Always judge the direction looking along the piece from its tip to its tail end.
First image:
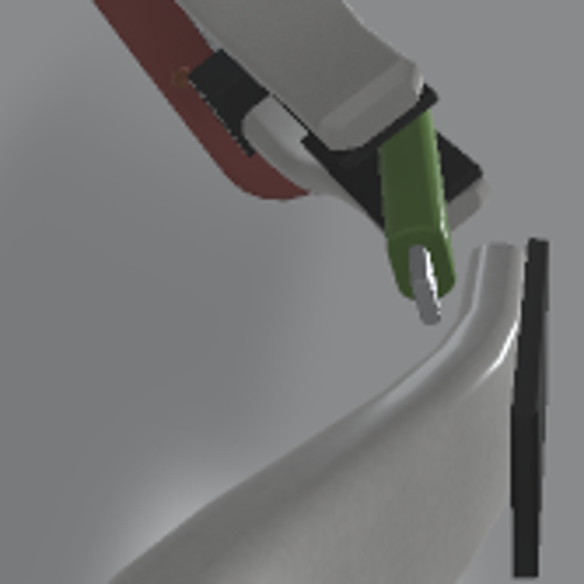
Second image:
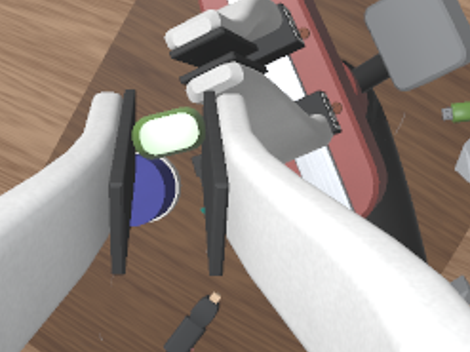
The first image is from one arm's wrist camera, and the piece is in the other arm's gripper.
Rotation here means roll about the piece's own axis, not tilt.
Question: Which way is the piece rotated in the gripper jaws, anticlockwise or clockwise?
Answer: Clockwise
